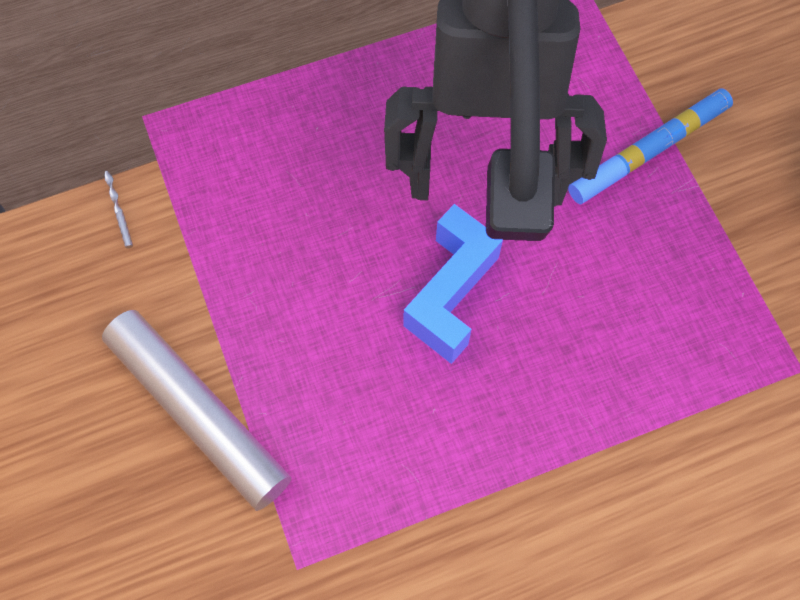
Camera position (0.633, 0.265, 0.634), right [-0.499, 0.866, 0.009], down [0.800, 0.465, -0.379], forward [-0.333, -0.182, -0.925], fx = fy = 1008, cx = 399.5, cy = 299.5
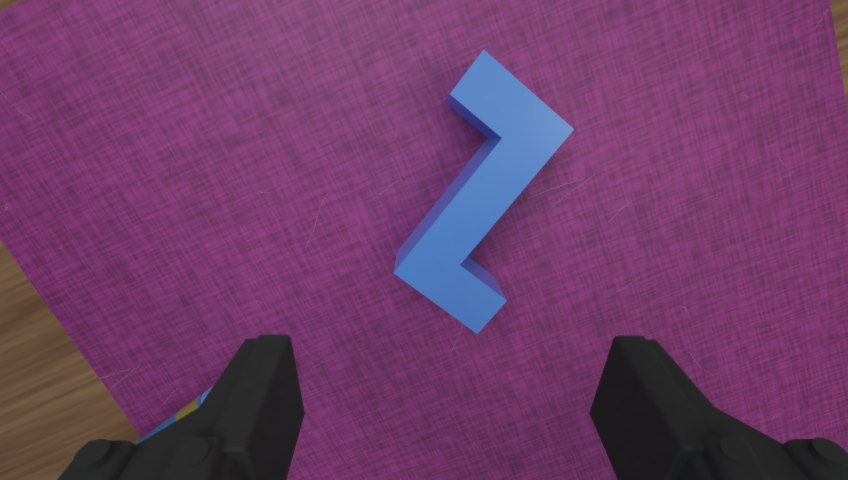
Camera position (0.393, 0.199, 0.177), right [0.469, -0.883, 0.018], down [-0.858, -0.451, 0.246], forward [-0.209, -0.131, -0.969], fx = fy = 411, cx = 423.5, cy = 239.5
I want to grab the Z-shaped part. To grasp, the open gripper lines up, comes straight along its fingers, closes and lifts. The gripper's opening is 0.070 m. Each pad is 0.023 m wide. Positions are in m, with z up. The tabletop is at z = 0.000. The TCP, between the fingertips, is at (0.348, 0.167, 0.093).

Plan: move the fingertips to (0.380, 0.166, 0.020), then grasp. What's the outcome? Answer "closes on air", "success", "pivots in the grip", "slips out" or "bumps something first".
success

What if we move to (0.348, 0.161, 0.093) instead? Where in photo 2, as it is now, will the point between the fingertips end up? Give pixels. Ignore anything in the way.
(472, 386)

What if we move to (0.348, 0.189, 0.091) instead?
(365, 333)

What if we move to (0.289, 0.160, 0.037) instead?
(379, 421)

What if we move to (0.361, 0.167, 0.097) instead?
(480, 340)

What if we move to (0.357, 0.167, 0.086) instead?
(466, 332)
